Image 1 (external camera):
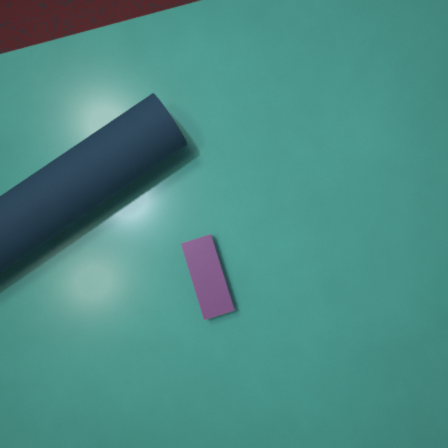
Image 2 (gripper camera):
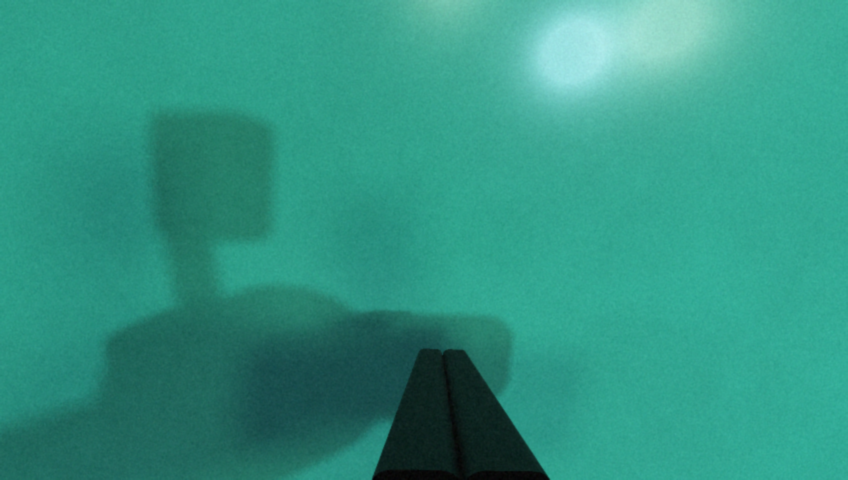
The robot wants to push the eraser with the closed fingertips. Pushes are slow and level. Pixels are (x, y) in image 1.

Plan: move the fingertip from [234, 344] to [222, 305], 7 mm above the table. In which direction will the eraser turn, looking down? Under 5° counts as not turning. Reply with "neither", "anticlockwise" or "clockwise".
neither

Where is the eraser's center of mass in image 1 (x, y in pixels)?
[207, 276]
